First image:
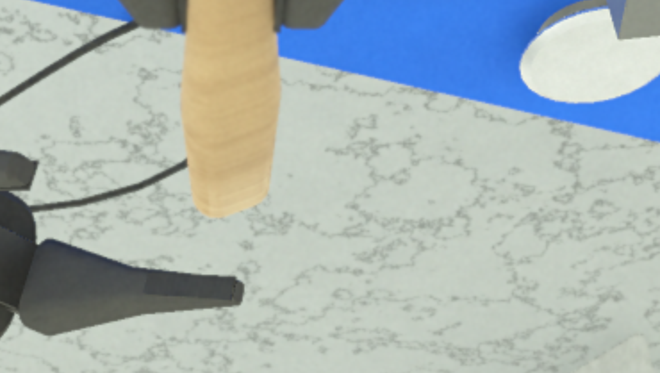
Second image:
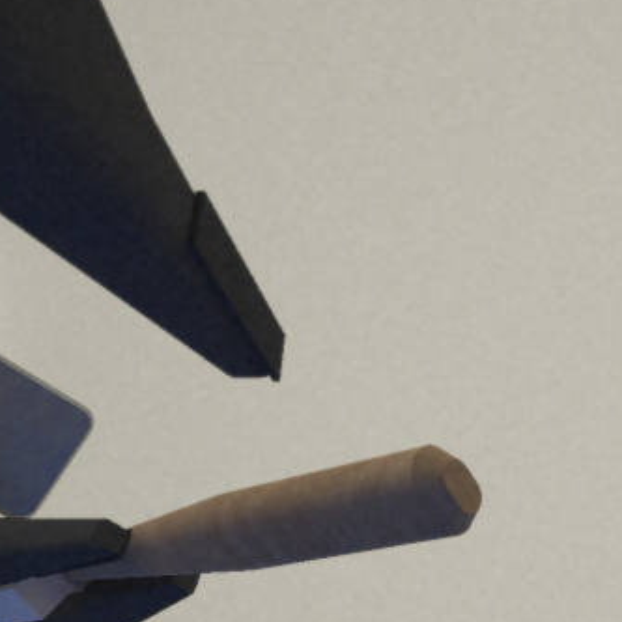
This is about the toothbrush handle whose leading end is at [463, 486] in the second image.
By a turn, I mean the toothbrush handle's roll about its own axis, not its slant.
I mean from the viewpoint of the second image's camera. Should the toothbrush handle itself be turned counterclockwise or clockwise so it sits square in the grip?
Counterclockwise
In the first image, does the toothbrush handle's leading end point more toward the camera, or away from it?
Away
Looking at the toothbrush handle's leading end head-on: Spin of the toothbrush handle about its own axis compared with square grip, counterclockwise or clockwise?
Clockwise
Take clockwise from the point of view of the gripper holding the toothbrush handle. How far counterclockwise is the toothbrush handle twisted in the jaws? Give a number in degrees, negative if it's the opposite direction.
21
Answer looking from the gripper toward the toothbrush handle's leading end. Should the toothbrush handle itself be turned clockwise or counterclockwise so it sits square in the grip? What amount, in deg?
Clockwise, 21 deg
